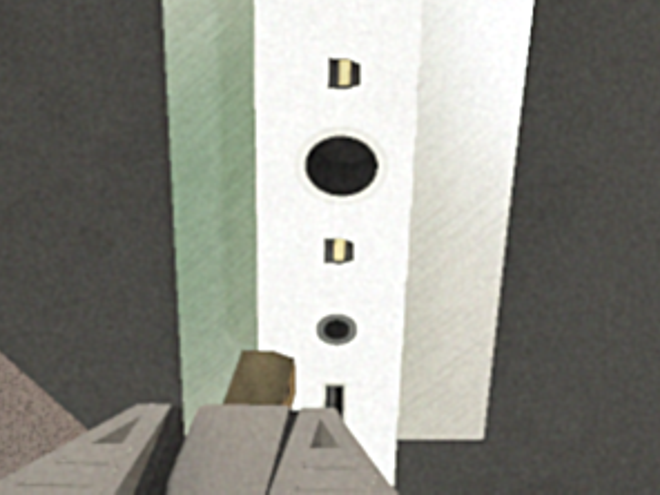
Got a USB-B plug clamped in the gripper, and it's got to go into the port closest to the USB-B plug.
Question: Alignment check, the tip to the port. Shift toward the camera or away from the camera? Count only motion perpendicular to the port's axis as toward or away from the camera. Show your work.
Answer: Tip at [270, 372], port at [344, 74]
Gap along the axis ≈ 89.5 mm
Pushed straight in, it lands at [326, 62]
Its miss has a component of 9.5 px toward the camera
Scale that way ≈ 3.88 px/mm
Offset = 9.5 / 3.88 = 2.4 mm
Answer: Away
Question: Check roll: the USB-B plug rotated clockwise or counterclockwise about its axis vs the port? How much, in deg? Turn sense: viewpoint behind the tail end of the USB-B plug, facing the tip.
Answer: Counterclockwise, 3°
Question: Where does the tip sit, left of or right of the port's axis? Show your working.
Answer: Tip at [270, 372], port at [344, 74]
Gap along the axis ≈ 89.5 mm
Pushed straight in, it lands at [326, 62]
Its miss has a component of 19.4 px left
Scale that way ≈ 4.46 px/mm
Offset = 19.4 / 4.46 = 4.3 mm
Answer: Left
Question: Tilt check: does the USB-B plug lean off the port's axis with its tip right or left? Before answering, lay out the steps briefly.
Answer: Tip at [270, 372]
10 mm back along its center line: [253, 427]
If it were straight, that would be at [259, 433]
The difference has a component of 7.1 px left
At about 7.88 px/mm, that's 7.1 / 7.88 = 0.9 mm
Its tail end leans asin(0.9 / 10) = 5° that way, so its tip points right
Answer: Right
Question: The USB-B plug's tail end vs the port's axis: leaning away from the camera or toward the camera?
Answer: Toward
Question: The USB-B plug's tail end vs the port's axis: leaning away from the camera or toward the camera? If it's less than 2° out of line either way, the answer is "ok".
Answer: Toward
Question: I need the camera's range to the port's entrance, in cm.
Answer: 21.9 cm
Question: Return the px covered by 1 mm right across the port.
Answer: 4.4
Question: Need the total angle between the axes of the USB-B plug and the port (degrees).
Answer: 7°
